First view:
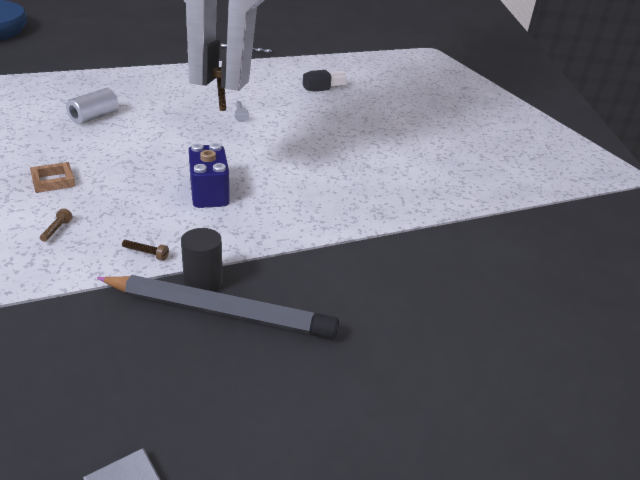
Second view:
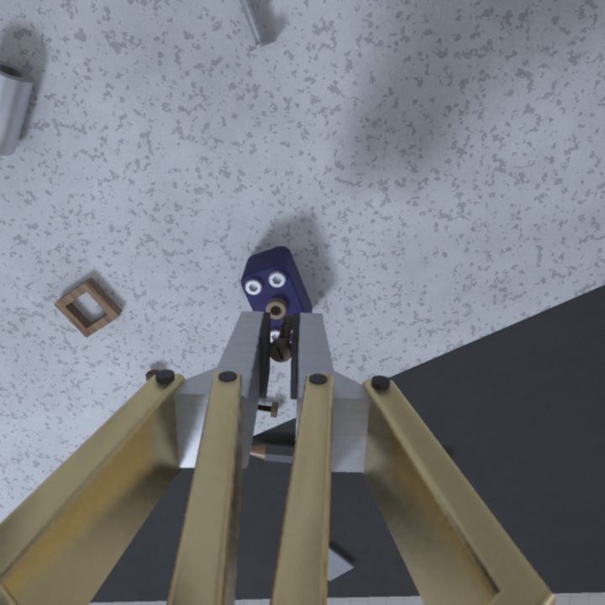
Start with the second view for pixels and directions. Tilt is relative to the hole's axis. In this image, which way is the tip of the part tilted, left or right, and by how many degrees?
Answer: Right, 3.9 degrees

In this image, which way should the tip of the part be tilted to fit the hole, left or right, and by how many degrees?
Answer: Left, 3.9 degrees

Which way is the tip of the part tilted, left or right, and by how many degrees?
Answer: Right, 3.9 degrees

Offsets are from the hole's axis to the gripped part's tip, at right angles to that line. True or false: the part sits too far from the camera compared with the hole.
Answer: False

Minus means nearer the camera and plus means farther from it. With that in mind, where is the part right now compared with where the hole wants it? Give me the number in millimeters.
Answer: -9.6 mm

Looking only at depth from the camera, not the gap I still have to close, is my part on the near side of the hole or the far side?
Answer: It's on the near side.

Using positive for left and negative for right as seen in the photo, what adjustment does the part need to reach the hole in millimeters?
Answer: +5.4 mm
